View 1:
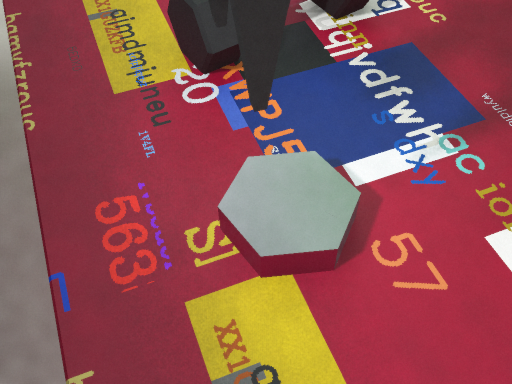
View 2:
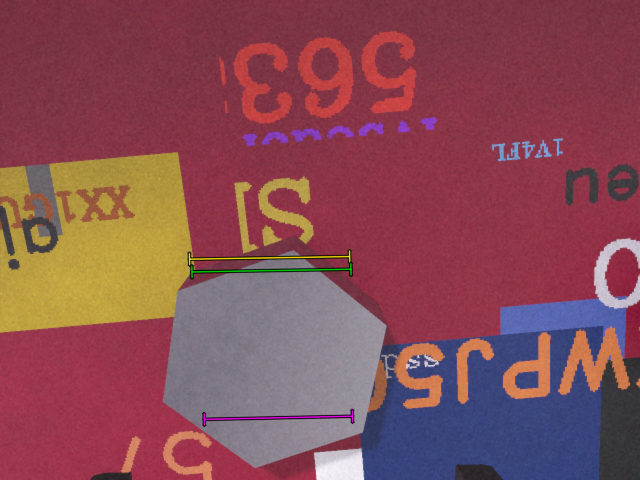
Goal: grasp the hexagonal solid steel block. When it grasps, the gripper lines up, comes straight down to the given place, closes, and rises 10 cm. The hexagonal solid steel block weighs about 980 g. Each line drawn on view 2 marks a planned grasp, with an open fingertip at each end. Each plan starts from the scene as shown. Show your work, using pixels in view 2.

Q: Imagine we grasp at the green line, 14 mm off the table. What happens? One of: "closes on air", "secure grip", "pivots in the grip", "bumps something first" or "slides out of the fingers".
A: Open fingertips: (191, 271) and (350, 269)
Way in: a finger hits the hexagonal solid steel block at (186, 288).
Answer: bumps something first

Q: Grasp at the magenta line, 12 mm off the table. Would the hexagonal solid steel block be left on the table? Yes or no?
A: Open fingertips: (204, 419) and (352, 416)
Way in: a finger hits the hexagonal solid steel block at (354, 434).
Answer: Yes
